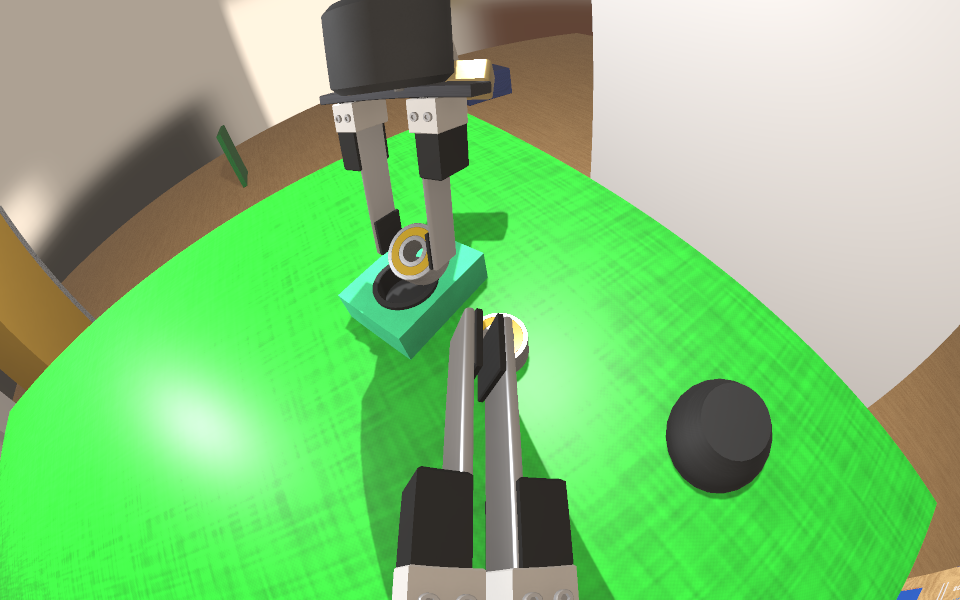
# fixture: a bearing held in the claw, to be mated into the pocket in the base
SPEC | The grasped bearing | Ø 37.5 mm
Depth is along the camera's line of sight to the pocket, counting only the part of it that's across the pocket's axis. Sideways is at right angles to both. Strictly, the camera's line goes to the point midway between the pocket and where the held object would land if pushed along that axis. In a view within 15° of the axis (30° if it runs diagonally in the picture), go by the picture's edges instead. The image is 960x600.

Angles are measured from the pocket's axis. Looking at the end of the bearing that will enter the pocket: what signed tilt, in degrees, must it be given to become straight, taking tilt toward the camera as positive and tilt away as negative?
23°

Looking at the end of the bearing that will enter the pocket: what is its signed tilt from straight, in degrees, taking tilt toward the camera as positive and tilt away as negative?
-23°

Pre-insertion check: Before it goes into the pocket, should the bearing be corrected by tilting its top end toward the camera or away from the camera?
Its top end should be tilted 23° away from the camera.

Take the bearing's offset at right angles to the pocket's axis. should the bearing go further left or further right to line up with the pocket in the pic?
further left

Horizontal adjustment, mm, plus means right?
-18.2 mm

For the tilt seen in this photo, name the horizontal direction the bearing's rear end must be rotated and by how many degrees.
Right, 22°

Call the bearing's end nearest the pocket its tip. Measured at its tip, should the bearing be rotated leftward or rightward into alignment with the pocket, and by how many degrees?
Leftward, 22°

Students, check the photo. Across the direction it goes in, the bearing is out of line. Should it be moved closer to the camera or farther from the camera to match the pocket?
Closer
